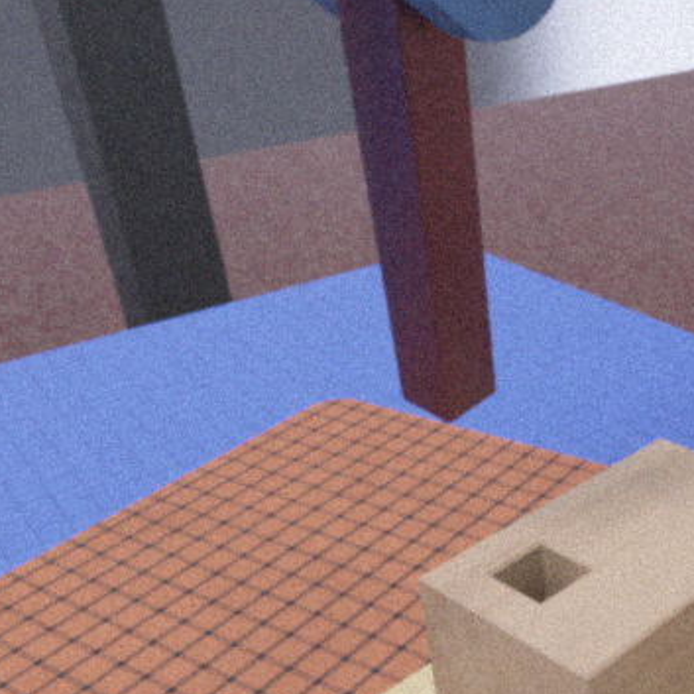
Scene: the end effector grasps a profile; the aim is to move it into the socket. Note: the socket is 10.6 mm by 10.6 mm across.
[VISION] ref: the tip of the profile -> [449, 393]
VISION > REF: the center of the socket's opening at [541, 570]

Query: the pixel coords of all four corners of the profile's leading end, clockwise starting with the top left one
[400, 397], [449, 365], [498, 390], [450, 424]
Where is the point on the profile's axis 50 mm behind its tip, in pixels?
[402, 32]
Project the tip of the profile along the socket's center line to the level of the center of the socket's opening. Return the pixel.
[466, 532]
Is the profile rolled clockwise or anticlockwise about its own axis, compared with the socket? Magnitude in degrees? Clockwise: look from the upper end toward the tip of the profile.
anticlockwise, 4.0 deg
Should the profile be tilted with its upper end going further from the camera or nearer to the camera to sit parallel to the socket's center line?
further
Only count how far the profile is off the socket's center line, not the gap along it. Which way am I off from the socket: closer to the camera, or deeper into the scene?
Deeper into the scene.
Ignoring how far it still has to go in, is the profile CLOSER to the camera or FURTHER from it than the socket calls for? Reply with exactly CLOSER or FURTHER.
FURTHER
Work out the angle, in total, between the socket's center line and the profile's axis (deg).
11.8 deg
